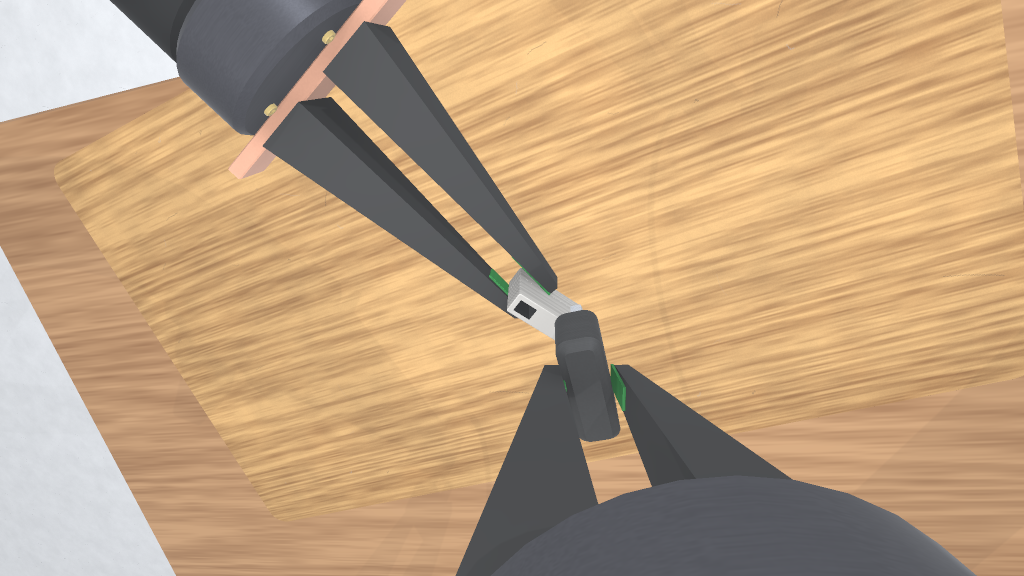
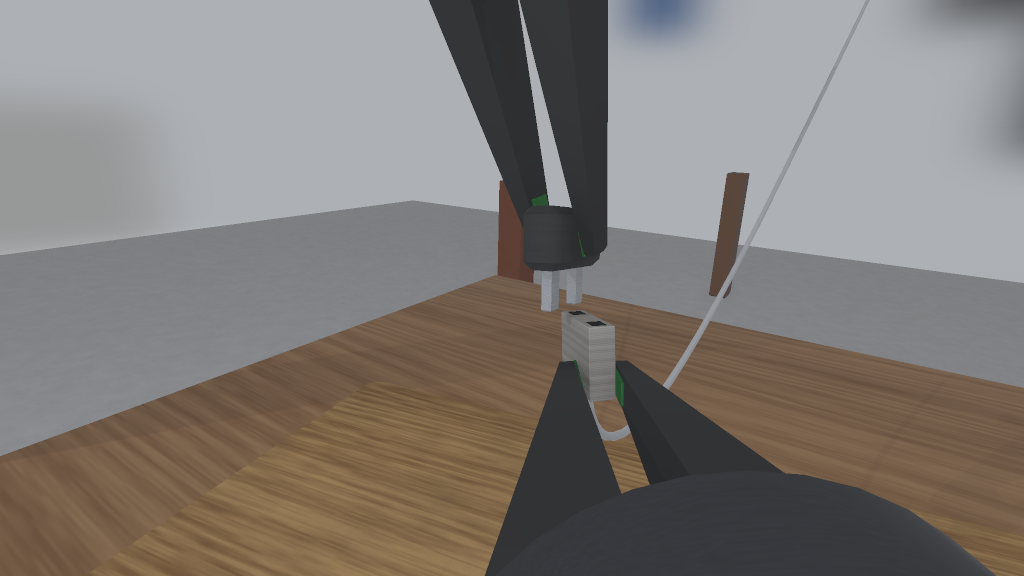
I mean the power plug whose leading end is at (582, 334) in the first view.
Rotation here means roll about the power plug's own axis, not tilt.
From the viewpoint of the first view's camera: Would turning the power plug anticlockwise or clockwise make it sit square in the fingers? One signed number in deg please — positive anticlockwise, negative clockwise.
-14
